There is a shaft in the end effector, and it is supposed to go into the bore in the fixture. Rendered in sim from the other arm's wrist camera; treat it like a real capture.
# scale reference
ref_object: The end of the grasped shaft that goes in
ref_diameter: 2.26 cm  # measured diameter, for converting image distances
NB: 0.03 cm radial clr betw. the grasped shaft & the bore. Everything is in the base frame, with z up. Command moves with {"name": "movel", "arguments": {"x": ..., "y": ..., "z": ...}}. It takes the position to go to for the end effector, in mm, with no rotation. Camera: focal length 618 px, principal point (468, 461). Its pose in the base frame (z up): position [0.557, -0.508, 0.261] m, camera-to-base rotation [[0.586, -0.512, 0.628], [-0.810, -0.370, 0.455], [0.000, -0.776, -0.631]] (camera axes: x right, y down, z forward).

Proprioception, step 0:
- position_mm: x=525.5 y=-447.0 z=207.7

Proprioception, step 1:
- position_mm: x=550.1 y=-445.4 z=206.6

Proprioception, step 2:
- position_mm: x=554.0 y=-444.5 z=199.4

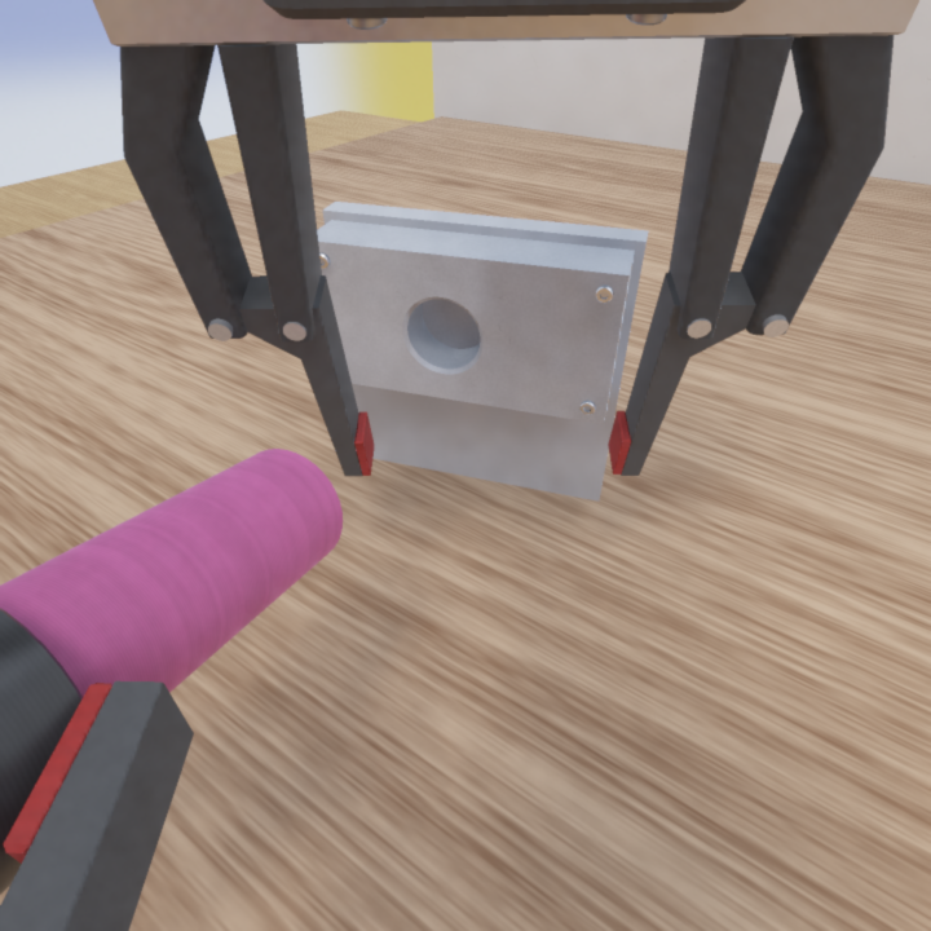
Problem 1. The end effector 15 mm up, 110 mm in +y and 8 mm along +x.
{"name": "movel", "arguments": {"x": 562.0, "y": -334.5, "z": 214.4}}

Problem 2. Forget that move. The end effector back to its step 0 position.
{"name": "movel", "arguments": {"x": 525.5, "y": -447.0, "z": 207.7}}
